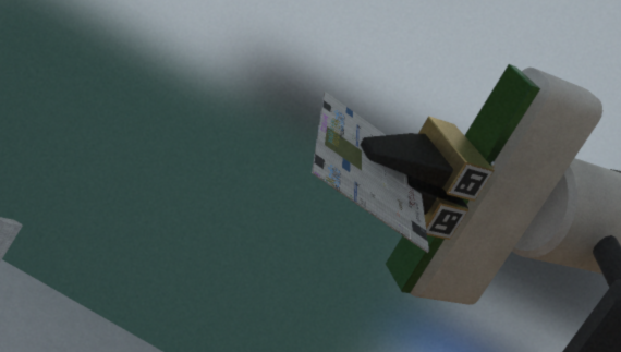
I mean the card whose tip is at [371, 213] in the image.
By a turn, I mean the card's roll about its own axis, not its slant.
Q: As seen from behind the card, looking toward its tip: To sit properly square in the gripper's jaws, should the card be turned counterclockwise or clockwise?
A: clockwise
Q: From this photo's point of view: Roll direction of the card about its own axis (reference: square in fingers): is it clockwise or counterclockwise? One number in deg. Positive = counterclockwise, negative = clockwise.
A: -10
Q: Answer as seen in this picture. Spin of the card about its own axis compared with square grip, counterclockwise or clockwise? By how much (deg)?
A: clockwise, 10°
